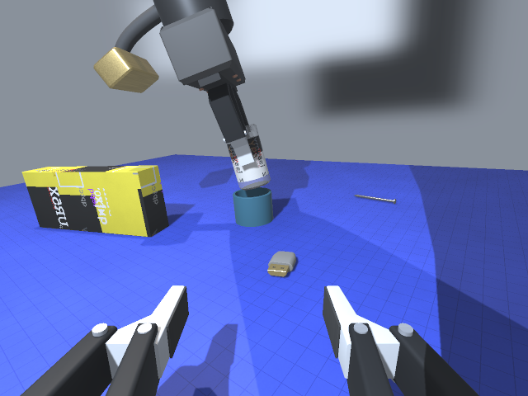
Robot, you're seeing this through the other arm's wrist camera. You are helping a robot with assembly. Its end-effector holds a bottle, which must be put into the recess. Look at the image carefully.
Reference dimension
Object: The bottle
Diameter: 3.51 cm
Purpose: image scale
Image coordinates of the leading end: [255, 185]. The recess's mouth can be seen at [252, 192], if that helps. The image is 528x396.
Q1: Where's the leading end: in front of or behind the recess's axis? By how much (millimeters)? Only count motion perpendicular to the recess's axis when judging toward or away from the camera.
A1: Can't tell exactly from this view: probably between 6.0 mm in front and 12.0 mm behind. A closer look or another angle would help.
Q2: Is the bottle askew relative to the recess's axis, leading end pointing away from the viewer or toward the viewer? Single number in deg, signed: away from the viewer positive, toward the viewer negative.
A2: -3
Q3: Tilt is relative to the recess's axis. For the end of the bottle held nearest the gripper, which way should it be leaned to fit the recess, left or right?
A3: right
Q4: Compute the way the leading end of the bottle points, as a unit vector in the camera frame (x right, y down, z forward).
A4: [0.26, 0.93, 0.25]
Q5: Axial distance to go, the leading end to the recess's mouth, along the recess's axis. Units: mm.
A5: 7.7 mm
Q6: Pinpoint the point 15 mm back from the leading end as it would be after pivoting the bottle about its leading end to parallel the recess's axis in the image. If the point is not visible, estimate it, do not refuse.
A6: [254, 171]
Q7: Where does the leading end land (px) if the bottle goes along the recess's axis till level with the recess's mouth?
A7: [256, 192]
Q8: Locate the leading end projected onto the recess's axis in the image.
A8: [251, 185]
